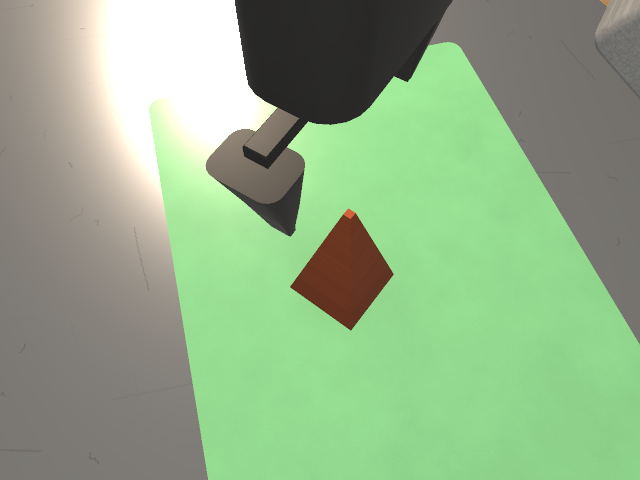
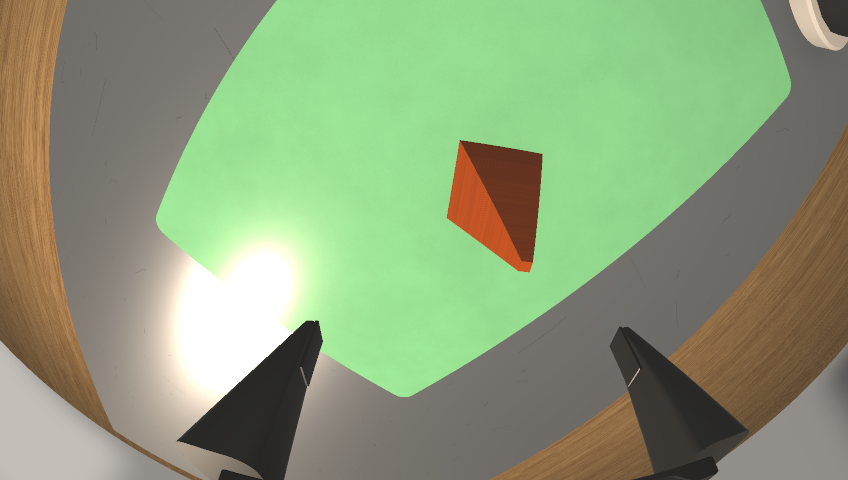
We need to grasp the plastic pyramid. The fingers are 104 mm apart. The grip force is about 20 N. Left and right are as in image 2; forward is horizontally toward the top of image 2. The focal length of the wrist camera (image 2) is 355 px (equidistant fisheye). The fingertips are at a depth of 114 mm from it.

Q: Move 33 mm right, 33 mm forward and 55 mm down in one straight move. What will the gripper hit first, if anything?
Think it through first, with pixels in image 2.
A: Path of the gripper's tip: [476, 339] to [546, 186]
Height above the table: 102 mm to 48 mm
Nothing is in the way.
Answer: Nothing

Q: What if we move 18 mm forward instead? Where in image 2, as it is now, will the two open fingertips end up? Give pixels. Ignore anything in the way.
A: [310, 288] and [630, 297]

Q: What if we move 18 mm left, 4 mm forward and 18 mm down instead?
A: [285, 287] and [559, 299]
